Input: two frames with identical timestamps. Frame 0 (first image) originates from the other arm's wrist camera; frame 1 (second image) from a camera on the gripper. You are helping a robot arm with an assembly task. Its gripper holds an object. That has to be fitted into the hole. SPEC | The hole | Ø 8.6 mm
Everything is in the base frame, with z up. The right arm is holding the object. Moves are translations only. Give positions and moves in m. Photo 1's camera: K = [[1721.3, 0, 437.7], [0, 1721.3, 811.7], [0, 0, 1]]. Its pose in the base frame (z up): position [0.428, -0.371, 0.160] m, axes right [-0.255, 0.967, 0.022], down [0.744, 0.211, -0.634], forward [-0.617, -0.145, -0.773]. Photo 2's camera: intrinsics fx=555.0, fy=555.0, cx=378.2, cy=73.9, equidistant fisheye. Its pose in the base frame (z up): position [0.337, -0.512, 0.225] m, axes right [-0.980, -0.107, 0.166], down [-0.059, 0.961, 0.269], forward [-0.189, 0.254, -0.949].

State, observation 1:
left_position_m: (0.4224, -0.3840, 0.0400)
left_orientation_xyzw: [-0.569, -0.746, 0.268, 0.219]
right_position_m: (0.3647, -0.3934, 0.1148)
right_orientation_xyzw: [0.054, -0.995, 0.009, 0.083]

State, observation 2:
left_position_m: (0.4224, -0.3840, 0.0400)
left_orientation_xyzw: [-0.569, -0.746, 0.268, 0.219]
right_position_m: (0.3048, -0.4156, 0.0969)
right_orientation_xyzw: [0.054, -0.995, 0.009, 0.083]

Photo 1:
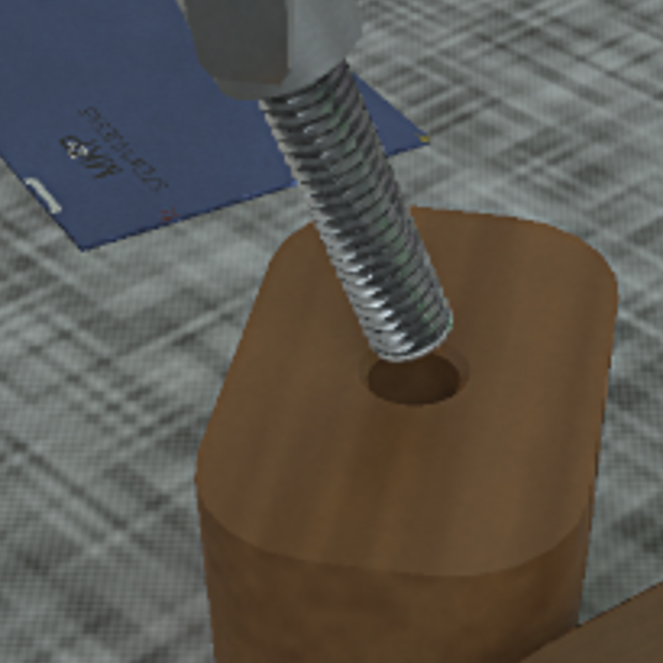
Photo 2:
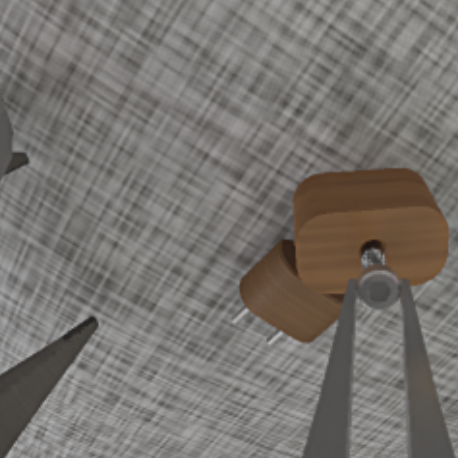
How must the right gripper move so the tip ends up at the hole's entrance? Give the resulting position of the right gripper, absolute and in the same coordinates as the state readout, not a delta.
(0.3038, -0.4158, 0.0922)

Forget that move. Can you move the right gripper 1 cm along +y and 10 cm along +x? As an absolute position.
(0.4048, -0.4056, 0.0969)

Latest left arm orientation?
[-0.569, -0.746, 0.268, 0.219]
